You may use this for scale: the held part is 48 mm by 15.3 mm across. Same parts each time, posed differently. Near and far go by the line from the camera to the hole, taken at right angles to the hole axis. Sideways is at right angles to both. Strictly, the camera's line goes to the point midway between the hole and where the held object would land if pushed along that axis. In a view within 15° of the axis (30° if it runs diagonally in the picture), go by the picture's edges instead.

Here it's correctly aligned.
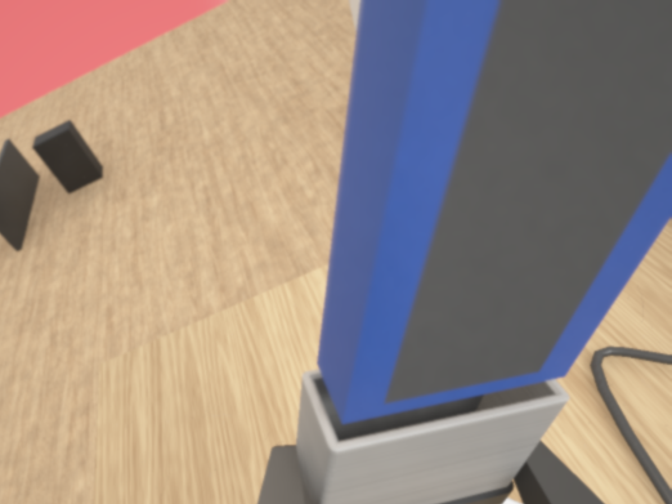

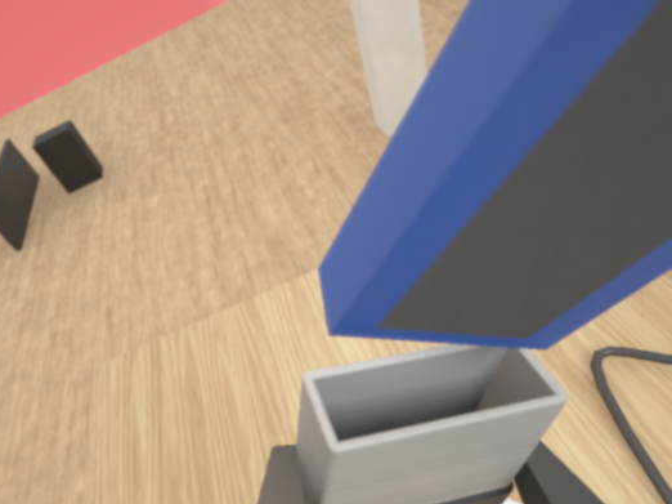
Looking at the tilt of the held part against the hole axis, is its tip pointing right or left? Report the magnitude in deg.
19° left
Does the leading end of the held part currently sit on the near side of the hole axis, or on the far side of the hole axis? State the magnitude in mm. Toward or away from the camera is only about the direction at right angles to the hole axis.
5.7 mm to the far side
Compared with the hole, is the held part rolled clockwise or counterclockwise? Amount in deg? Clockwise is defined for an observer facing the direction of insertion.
8° clockwise
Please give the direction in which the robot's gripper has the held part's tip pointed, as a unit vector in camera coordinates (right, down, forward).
[-0.24, 0.52, 0.82]

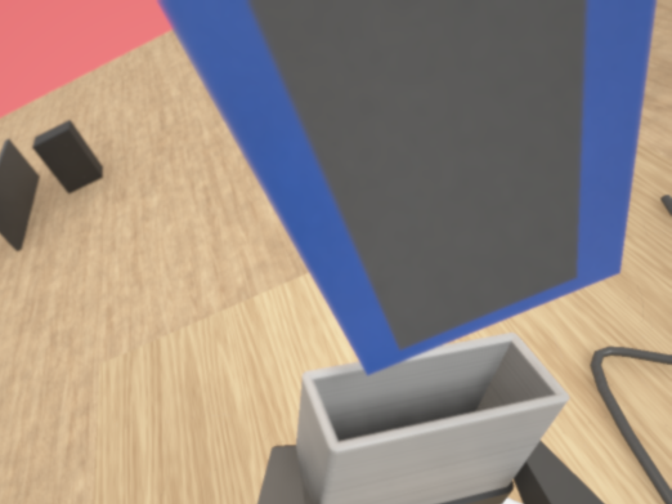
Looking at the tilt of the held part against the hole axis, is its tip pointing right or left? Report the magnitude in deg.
18° right
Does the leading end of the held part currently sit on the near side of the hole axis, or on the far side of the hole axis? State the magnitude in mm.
8.6 mm to the far side
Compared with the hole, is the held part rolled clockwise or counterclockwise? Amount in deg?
5° clockwise
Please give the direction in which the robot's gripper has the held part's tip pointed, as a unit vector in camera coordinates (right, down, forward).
[0.42, 0.58, 0.70]
